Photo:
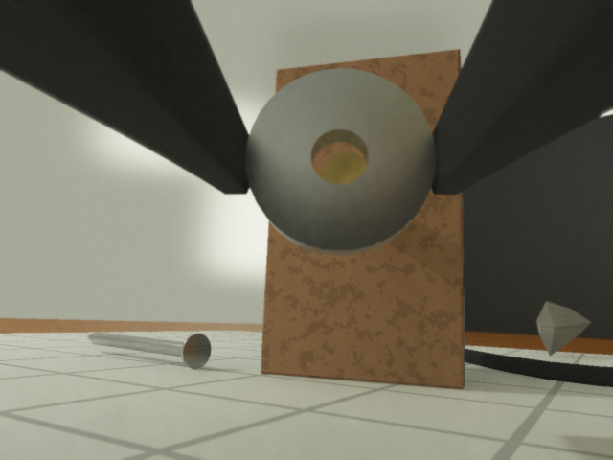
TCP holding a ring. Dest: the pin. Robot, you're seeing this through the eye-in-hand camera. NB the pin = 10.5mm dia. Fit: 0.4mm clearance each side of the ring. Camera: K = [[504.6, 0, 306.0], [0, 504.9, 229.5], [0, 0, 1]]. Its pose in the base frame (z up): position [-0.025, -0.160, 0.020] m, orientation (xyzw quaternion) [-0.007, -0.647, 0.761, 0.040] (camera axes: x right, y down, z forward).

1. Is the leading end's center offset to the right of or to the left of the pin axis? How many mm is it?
Left, 0.1 mm
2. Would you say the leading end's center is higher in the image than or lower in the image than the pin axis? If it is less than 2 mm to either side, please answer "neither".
neither
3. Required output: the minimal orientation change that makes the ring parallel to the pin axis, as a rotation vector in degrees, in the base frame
[-1, 0, -14]
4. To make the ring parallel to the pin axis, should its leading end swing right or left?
Right
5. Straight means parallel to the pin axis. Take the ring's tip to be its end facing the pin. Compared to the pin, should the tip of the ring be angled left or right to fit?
Right.
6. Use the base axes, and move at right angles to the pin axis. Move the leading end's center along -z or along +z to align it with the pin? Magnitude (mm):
-z, 0.1 mm
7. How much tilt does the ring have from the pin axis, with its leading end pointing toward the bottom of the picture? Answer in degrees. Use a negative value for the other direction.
0
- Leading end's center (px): (339, 167)
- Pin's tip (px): (344, 173)
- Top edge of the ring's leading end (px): (338, 84)
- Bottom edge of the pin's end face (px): (344, 196)
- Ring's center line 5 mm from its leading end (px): (339, 160)
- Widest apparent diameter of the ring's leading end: 178 px
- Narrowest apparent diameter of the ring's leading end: 170 px
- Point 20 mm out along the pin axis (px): (319, 144)
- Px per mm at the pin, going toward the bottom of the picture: 4.4
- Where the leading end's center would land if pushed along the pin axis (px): (344, 173)
